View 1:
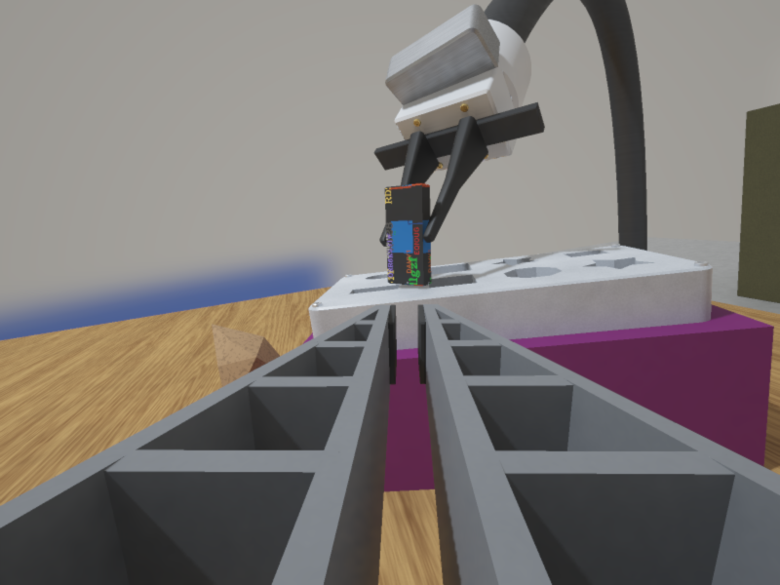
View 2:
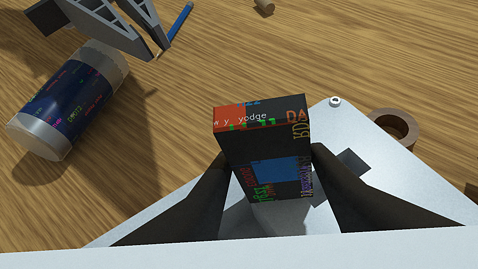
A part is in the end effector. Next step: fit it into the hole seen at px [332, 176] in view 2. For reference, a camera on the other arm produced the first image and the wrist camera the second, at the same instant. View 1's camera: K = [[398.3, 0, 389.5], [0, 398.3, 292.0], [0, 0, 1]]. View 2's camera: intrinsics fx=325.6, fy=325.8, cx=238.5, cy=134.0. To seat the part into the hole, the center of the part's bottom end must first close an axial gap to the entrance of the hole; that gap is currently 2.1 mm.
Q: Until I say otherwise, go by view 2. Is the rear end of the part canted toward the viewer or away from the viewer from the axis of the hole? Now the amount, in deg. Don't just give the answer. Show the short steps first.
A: Lower end at (280, 191)
50 mm back along its center line: (260, 120)
If it were straight, that would be at (270, 106)
The difference has a component of 13.2 px toward the viewer
At about 2.9 px/mm, that's 13.2 / 2.9 = 4.6 mm
Its rear end leans asin(4.6 / 50) = 5° that way, so its lower end points away from the viewer
Final answer: Toward, 5°

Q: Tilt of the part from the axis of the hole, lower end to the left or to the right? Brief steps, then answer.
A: Lower end at (280, 191)
50 mm back along its center line: (260, 120)
If it were straight, that would be at (270, 106)
The difference has a component of 8.3 px to the left
At about 3.72 px/mm, that's 8.3 / 3.72 = 2.2 mm
Its rear end leans asin(2.2 / 50) = 3° that way, so its lower end points to the right
Final answer: Right

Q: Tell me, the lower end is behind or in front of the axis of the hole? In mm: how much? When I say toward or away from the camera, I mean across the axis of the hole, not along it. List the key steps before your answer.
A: View 2: lower end at (280, 191), hole at (332, 176)
View 1: lower end at (409, 283), hole at (374, 289)
Let g be the gap along the axis, d the offset away from view 2's camera, and s the offset to the right in view 2
s ≈ -20.1 mm
In view 2 it looks -9.2 mm out along the axis: 0.49 g + 0.86 d + 0.13 s = -9.2
In view 1 it looks 0.3 mm out along the axis: 0.98 g - 0.12 d + 0.14 s = 0.3
Solving: g = 2.1 mm, d = -8.9 mm
Final answer: In front, 8.9 mm

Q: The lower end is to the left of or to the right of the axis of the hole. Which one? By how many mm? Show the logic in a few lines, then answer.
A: Lower end at (280, 191), hole at (332, 176)
Gap along the axis ≈ 2.1 mm
Pushed straight in, it lands at (280, 193)
Its miss has a component of 51.5 px to the left
Scale that way ≈ 2.57 px/mm
Offset = 51.5 / 2.57 = 20.0 mm
Final answer: Left, 20.0 mm

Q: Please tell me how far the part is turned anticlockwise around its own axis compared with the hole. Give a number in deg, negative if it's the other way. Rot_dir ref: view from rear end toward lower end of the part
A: -31

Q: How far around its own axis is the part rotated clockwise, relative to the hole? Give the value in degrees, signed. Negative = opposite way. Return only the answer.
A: 31
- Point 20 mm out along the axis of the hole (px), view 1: (369, 255)
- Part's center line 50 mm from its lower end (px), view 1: (407, 193)
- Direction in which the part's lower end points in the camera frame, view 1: [0.03, 0.98, 0.17]
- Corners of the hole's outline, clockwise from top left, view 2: (293, 184), (348, 147), (371, 168), (314, 208)
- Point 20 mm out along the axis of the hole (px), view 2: (336, 148)
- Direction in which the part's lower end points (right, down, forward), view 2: [0.21, 0.52, 0.83]
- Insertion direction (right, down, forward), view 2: [0.15, 0.59, 0.79]
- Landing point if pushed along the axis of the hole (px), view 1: (409, 287)

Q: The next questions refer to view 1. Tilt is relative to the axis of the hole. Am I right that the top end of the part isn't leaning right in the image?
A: No

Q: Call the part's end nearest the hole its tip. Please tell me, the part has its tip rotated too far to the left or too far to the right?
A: Too far to the left.

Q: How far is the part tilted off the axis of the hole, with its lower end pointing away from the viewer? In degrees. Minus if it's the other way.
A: -2

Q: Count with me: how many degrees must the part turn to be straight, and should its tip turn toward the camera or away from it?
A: 2 degrees, away from the camera.
